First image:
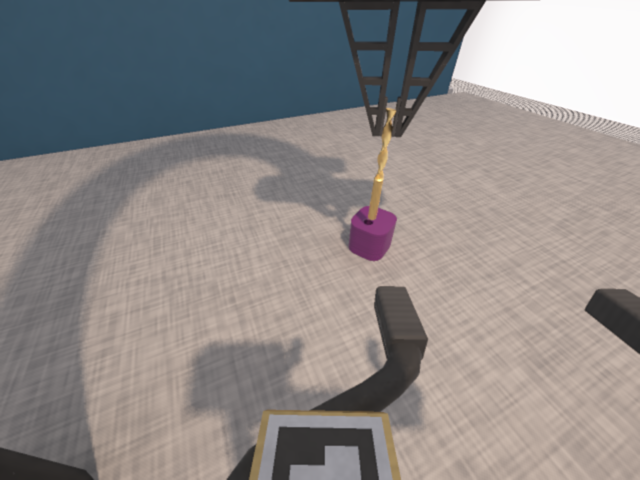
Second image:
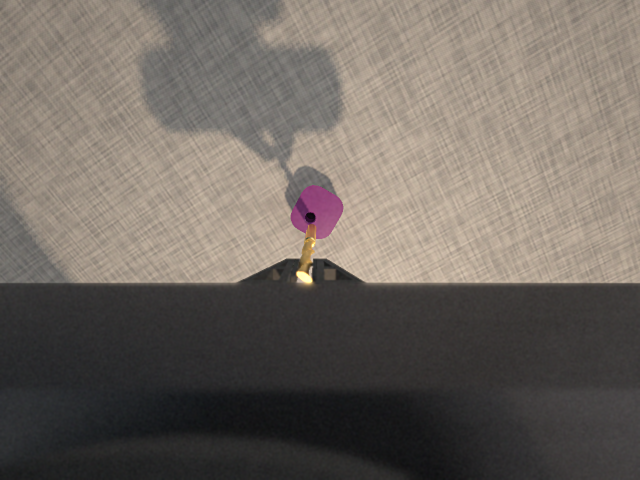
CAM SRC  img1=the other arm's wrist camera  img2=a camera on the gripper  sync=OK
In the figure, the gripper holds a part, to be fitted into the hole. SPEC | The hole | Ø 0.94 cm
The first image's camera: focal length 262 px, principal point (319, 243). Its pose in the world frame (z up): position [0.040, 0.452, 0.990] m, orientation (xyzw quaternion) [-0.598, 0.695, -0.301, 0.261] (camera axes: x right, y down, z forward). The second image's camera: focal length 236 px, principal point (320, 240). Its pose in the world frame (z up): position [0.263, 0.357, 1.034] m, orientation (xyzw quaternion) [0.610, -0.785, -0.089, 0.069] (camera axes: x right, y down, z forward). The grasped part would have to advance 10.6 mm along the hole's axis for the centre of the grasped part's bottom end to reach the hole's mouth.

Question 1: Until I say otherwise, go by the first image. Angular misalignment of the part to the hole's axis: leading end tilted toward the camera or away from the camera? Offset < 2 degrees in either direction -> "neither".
Away
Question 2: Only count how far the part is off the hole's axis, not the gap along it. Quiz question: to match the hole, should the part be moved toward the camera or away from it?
Away from it
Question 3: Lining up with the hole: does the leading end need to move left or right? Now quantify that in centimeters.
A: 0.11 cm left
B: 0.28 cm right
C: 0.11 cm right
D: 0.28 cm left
D
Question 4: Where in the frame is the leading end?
(371, 217)
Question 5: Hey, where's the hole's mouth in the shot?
(368, 221)
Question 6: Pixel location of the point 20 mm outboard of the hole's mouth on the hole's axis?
(370, 205)
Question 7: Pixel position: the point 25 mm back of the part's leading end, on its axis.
(375, 196)
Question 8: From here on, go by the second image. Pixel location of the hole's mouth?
(310, 217)
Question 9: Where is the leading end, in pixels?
(311, 228)
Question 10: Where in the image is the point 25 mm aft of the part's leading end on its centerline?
(310, 235)
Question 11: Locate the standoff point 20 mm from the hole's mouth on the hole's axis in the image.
(309, 220)
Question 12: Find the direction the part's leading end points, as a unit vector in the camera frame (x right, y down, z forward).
[0.00, -0.27, 0.96]
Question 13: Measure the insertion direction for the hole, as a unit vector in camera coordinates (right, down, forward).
[0.00, -0.22, 0.97]
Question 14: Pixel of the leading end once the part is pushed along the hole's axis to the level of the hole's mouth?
(312, 226)
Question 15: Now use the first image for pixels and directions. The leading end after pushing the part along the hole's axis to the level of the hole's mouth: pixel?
(370, 226)
